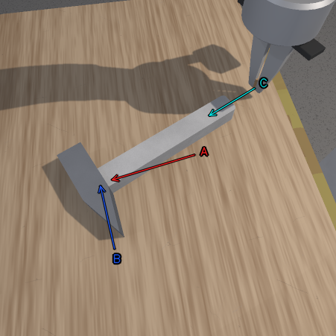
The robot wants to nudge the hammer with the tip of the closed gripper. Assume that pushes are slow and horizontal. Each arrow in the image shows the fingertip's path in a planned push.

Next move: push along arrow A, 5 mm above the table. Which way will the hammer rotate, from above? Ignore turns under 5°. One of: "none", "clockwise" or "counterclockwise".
counterclockwise
